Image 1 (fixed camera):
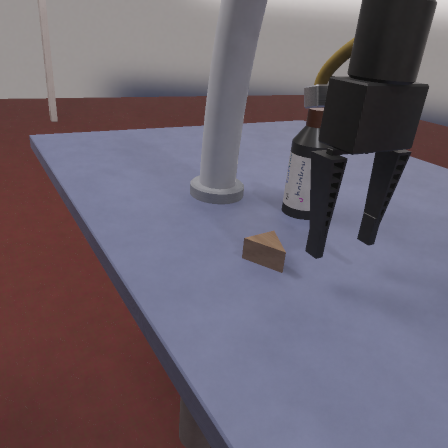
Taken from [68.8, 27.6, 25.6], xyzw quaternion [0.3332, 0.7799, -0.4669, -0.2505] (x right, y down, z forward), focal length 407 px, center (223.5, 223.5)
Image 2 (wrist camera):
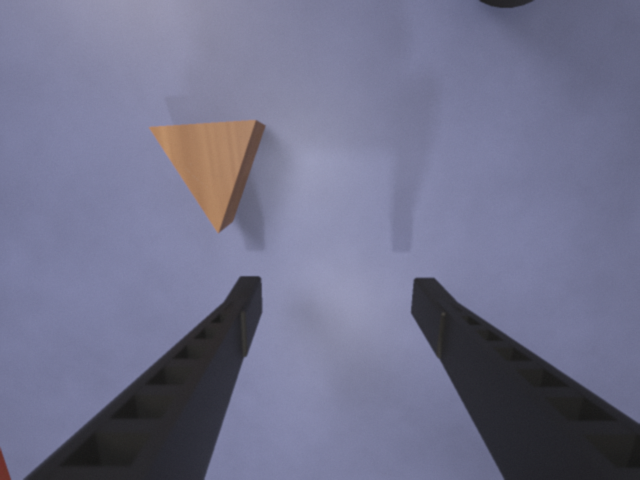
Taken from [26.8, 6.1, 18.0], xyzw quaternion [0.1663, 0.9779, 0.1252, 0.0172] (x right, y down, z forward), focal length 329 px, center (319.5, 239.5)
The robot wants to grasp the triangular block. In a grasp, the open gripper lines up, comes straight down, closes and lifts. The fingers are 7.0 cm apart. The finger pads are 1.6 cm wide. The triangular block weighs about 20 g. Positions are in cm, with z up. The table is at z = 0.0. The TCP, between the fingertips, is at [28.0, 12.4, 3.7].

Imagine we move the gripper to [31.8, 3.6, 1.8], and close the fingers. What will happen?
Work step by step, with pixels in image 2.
Open fingertips: [122, 136] and [272, 138]
Their height above the table: 1.8 cm
Way in: clear.
The fingers overlap it by 1.0 cm from their tips.
Width at the pads: 4.6 cm
Once gripped, the pads press on it about 10° from head-on.
Weight: about 20 g
Center of mass: [217, 161], 1.2 cm horizontally from the middle of where it's gripped
The pads can hold that.
Answer: It's held firmly, and lifts cleanly.

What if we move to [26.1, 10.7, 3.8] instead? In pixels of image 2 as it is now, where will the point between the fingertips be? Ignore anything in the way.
[365, 247]

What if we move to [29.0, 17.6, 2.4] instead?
[349, 372]

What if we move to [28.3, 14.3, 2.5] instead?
[342, 318]

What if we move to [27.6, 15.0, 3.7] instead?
[363, 338]

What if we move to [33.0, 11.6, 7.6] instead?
[205, 361]

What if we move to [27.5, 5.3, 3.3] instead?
[295, 140]
